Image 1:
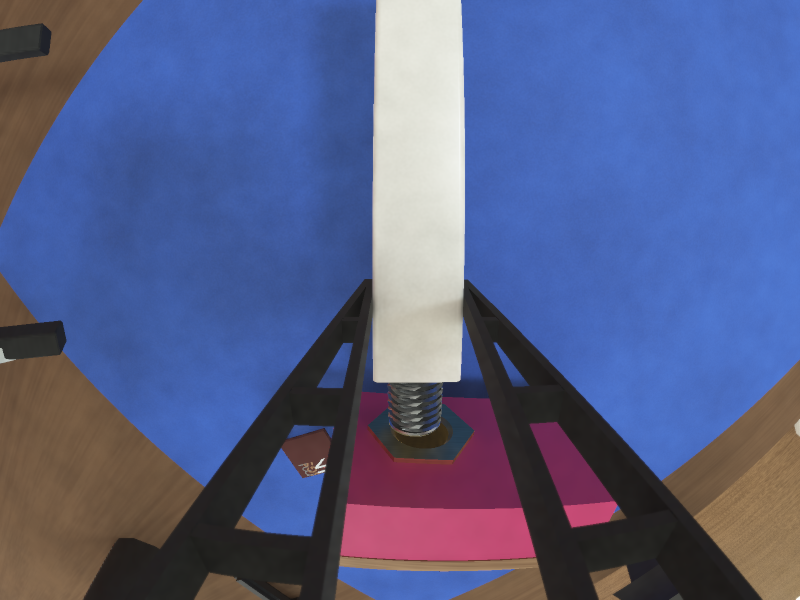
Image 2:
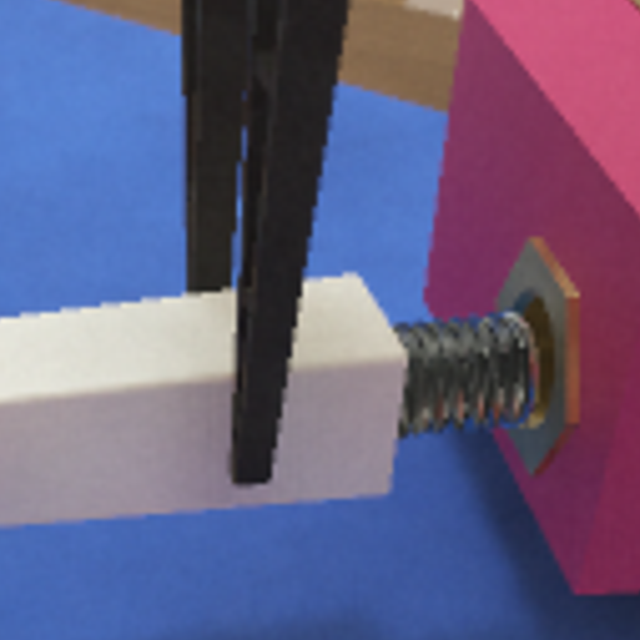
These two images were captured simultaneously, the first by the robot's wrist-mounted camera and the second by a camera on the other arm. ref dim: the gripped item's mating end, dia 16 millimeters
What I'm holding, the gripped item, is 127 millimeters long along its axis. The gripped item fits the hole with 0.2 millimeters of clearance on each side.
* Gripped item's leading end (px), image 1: (414, 421)
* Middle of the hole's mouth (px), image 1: (421, 428)
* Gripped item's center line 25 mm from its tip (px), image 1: (415, 347)
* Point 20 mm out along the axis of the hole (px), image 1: (429, 371)
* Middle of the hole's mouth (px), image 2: (529, 358)
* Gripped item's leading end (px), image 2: (517, 368)
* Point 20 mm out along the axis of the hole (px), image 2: (387, 367)
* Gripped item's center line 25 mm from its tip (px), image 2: (341, 387)
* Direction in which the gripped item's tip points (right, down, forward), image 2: [0.98, -0.12, 0.14]
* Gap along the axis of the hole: 2 mm
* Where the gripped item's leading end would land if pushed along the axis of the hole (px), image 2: (535, 367)
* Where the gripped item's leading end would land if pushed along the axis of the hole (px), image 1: (413, 428)
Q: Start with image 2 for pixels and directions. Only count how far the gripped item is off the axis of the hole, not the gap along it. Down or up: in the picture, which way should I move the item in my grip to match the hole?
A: up
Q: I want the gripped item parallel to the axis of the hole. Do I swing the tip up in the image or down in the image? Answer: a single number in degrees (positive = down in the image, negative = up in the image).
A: +2
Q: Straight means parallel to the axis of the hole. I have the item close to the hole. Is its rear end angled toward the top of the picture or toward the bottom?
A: Bottom
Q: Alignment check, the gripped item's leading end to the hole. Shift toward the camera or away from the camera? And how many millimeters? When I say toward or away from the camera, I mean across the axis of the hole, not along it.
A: Away, 2 mm
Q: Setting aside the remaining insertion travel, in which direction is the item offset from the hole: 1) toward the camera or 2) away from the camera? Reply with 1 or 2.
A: 1
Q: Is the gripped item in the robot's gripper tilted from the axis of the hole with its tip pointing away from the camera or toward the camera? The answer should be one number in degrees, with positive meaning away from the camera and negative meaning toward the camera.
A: +4
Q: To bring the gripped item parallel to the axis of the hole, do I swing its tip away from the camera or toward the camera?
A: Toward
